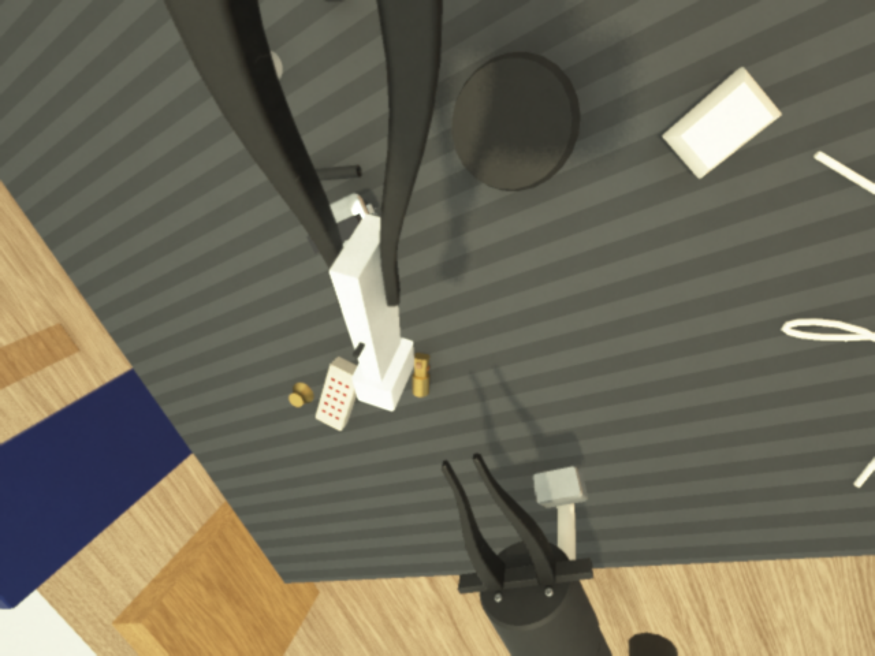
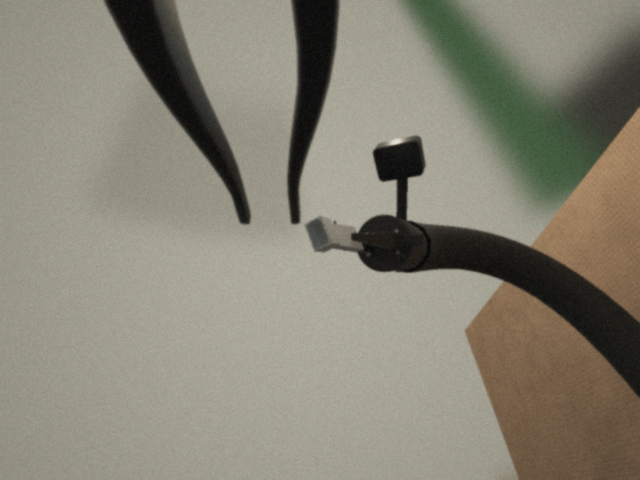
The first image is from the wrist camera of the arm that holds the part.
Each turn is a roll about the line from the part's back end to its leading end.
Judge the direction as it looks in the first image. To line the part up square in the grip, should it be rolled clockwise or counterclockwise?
counterclockwise
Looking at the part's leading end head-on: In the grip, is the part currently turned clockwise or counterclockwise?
counterclockwise
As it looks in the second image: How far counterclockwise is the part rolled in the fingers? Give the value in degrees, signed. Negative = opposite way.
+20
